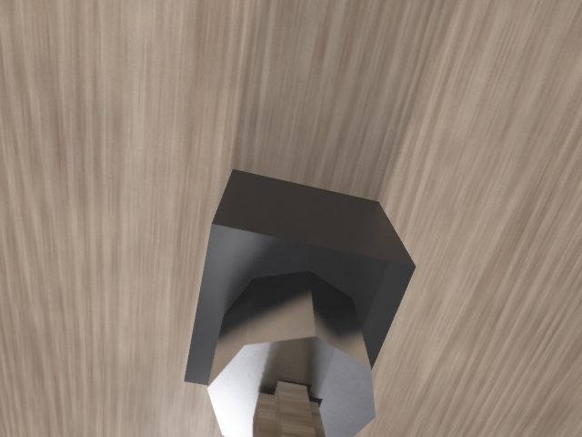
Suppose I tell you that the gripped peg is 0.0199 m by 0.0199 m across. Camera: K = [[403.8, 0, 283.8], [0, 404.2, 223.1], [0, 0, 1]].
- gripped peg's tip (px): (285, 409)
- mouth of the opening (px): (290, 404)
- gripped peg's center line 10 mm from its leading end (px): (287, 430)
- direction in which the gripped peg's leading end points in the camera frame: [-0.06, -0.19, 0.98]
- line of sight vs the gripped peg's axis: 36 degrees
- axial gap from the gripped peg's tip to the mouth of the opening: 2 mm
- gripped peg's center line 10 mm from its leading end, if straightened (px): (285, 436)
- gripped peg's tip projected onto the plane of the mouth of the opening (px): (285, 403)
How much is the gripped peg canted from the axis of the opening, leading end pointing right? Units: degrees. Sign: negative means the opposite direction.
-3
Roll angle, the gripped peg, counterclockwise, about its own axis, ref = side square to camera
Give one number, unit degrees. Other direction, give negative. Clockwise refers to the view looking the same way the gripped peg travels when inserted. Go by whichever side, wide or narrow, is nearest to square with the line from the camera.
-18
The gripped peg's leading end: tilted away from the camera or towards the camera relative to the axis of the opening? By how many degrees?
away, 14 degrees
